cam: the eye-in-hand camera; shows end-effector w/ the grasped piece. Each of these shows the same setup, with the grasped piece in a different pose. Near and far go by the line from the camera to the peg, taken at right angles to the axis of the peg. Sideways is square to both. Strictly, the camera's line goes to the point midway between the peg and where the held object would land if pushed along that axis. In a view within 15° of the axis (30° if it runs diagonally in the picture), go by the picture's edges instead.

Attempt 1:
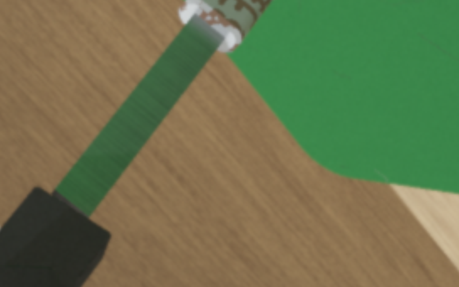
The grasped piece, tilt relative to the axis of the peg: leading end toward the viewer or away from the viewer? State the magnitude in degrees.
0°

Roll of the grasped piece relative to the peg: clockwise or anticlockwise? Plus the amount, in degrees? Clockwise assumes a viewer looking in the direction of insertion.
anticlockwise, 13°

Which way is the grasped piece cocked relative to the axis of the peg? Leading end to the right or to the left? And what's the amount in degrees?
0°

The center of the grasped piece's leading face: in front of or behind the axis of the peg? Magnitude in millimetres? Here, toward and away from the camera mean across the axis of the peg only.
0 mm
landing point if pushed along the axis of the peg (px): [78, 211]
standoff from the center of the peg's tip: 2 mm

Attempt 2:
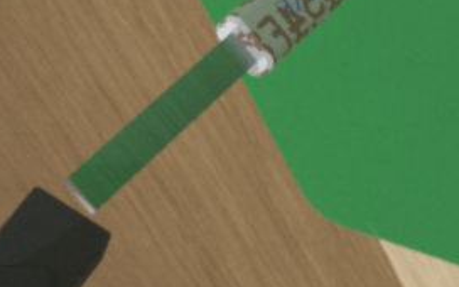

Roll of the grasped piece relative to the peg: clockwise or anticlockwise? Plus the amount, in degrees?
anticlockwise, 19°

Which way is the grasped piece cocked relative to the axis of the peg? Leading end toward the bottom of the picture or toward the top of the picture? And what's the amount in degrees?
up, 8°

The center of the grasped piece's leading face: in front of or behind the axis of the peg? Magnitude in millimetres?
0 mm
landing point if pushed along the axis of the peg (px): [89, 204]
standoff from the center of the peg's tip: 4 mm

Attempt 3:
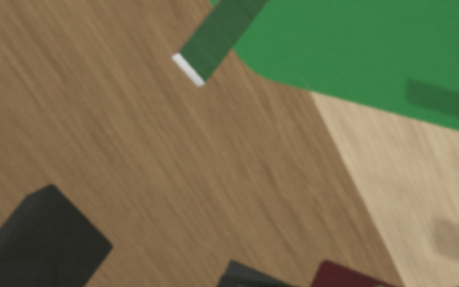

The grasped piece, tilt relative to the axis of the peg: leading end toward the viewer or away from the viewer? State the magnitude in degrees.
0°

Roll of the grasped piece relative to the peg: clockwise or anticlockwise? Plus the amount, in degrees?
0°

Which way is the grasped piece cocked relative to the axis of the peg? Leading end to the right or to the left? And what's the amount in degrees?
0°

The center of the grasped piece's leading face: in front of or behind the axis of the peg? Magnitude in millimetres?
0 mm
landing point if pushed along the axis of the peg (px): [188, 69]
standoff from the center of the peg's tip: 29 mm

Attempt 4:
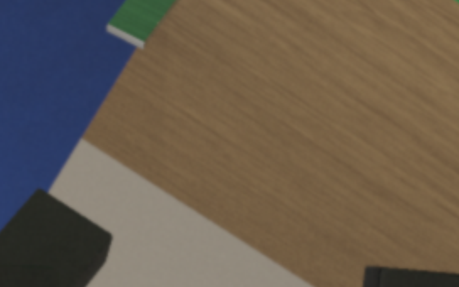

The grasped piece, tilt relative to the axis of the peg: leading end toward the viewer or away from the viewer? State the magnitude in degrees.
away, 7°

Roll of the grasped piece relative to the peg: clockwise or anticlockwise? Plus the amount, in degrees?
clockwise, 3°

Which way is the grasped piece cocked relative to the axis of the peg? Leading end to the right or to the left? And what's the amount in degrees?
right, 4°
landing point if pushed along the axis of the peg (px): [180, 75]
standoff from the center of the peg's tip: 25 mm
